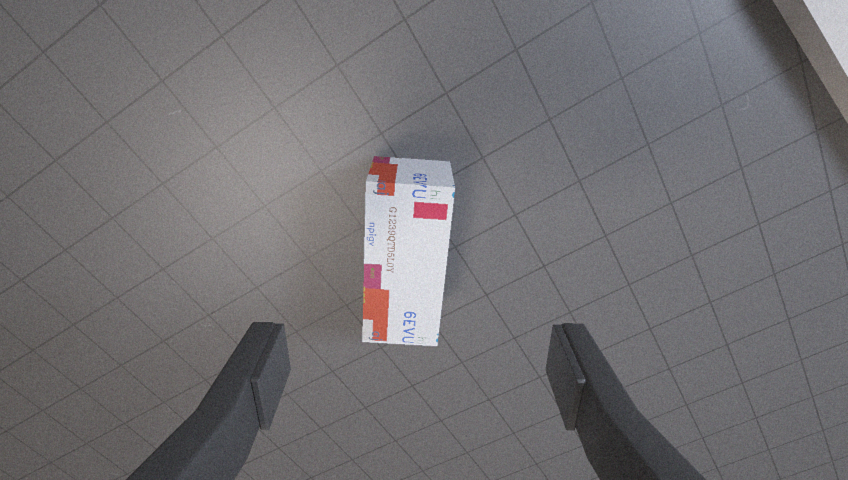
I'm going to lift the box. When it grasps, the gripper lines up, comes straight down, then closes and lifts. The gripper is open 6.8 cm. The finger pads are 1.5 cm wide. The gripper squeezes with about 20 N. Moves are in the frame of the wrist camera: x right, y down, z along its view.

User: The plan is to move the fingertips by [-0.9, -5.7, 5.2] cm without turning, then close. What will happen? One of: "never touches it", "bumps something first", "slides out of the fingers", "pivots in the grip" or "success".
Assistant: success

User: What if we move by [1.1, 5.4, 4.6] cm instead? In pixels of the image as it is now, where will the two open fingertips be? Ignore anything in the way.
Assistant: [355, 466] and [543, 466]

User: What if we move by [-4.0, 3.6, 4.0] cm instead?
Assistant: [205, 423] and [401, 423]

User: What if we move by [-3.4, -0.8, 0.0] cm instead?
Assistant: [157, 317] and [418, 318]

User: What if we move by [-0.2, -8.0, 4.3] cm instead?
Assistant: [318, 93] and [510, 94]

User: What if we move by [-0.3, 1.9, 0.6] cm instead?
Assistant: [285, 412] and [533, 412]

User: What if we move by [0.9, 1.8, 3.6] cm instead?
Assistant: [344, 373] and [545, 374]

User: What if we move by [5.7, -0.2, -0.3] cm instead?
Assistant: [510, 341] and [775, 342]
